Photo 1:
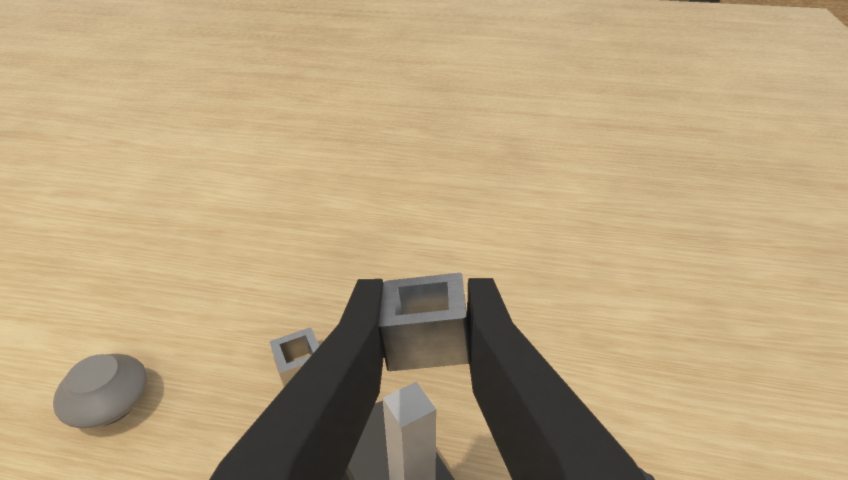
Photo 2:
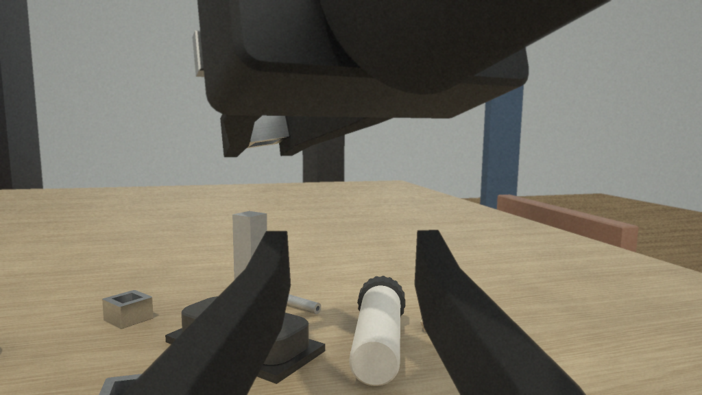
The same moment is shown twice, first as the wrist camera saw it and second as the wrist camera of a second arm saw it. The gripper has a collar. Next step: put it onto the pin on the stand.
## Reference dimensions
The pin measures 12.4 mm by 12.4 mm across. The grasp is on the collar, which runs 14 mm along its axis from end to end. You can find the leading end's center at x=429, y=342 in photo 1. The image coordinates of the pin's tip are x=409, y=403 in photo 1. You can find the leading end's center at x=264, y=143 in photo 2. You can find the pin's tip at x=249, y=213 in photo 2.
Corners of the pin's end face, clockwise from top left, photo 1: x=382, y=397, x=416, y=381, x=436, y=409, x=401, y=427
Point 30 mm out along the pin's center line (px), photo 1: x=406, y=339
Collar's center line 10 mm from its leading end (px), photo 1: x=424, y=310
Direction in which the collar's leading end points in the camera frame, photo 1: [0.13, 0.88, 0.45]
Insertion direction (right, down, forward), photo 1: [0.01, 0.78, 0.63]
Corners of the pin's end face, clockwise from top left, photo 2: x=232, y=214, x=249, y=210, x=266, y=213, x=250, y=217
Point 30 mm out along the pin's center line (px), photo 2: x=248, y=156
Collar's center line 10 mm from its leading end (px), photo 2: x=260, y=123
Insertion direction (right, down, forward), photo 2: [-0.01, 0.99, 0.15]
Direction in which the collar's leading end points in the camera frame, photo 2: [0.20, 0.98, 0.02]
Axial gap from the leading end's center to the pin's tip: 0.0367 m
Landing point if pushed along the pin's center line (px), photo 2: x=265, y=215
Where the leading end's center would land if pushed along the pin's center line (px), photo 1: x=429, y=422
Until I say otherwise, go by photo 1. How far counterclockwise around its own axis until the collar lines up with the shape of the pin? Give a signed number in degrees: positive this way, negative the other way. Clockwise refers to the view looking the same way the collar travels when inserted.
31
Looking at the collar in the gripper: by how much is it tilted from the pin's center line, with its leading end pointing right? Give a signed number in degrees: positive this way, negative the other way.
7
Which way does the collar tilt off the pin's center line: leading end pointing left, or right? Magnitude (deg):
Right, 7°
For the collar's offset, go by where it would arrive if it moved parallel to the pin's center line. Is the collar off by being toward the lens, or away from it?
Toward the lens, 6.9 mm.
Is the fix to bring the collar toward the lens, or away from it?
Away from the lens, 6.9 mm.
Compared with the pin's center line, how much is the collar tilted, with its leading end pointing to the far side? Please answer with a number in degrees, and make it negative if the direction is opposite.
-12
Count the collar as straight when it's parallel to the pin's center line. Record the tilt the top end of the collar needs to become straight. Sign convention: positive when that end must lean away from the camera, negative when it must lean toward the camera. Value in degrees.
-12°
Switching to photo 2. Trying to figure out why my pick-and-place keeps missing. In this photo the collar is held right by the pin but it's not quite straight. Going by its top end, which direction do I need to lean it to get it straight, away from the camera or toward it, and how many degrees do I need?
Toward the camera, 10°
